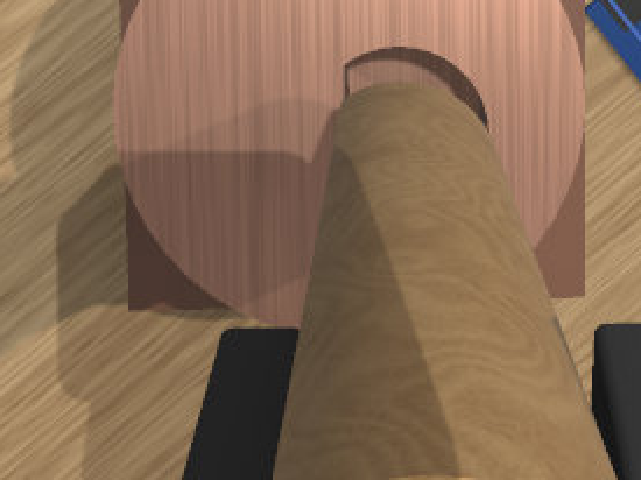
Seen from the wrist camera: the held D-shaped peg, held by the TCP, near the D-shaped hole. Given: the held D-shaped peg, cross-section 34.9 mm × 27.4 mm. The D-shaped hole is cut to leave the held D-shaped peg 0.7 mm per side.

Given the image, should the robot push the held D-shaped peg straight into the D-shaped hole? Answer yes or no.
Yes. It's lined up and straight, so guide it straight in.

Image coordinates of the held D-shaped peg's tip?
(400, 180)

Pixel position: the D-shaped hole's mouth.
(398, 136)

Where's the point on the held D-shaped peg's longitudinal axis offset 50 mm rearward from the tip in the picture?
(405, 301)

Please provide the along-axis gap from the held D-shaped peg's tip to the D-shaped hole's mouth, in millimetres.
28 mm

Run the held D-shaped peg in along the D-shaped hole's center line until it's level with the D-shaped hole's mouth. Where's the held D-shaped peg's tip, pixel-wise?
(398, 137)

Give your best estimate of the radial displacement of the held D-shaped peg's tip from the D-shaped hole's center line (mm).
0 mm
